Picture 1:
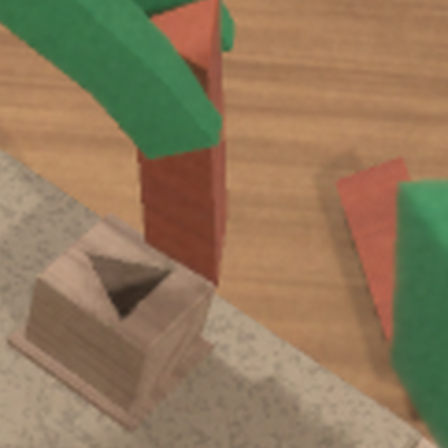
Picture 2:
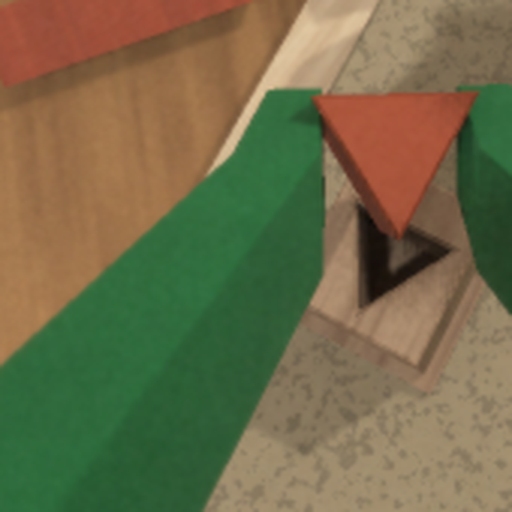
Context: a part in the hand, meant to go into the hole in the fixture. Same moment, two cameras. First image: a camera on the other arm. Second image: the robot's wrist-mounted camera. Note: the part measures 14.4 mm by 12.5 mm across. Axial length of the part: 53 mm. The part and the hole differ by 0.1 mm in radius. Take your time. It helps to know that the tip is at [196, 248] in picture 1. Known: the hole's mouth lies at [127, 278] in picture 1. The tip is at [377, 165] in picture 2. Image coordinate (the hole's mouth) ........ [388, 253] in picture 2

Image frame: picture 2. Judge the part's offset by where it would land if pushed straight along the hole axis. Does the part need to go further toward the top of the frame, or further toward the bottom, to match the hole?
Further toward the bottom

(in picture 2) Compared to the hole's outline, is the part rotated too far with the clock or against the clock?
against

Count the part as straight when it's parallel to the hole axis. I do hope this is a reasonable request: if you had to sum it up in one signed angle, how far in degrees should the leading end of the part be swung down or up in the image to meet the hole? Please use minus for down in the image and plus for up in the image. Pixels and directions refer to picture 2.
-12°

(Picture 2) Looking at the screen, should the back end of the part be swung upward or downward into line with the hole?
upward
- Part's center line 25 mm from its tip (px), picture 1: [191, 151]
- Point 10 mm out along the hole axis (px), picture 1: [137, 238]
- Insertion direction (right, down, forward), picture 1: [-0.10, 0.70, 0.71]
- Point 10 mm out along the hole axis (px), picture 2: [381, 239]
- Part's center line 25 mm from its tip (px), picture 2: [384, 156]
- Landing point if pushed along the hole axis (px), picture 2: [385, 182]
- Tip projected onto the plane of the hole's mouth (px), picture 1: [185, 289]

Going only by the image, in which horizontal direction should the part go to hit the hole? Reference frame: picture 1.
Leftward

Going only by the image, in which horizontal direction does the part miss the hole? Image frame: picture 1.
Rightward
